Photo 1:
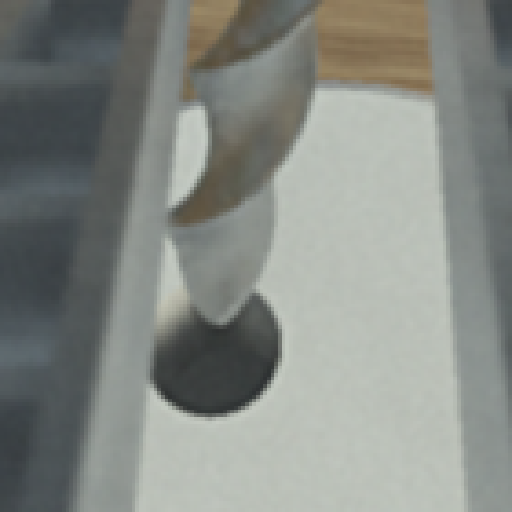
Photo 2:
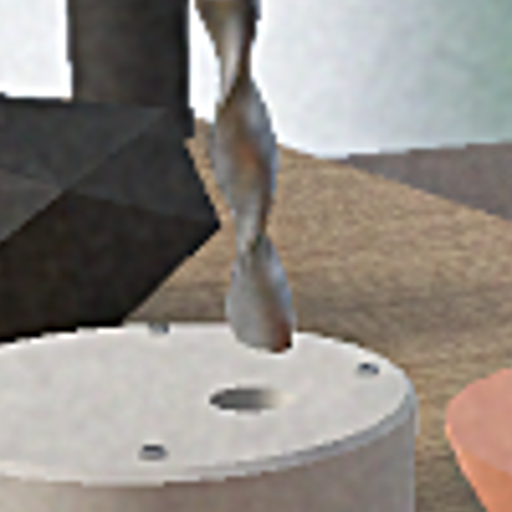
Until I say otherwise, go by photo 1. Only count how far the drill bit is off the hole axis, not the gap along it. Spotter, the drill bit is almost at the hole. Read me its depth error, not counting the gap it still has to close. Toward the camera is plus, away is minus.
-4.2 mm
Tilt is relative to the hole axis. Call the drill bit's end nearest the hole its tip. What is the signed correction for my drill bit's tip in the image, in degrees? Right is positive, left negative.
12°
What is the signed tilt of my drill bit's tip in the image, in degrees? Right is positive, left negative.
-12°
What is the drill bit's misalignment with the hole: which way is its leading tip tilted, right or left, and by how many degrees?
Left, 12 degrees
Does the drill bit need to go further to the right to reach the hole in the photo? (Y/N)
N
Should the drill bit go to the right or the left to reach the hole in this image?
The left
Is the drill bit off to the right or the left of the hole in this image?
The right
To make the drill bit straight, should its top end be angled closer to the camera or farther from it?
It should be angled closer to the camera.
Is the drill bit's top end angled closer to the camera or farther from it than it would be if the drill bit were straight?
It's angled farther from the camera.
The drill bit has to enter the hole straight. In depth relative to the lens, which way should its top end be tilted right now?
Toward the lens
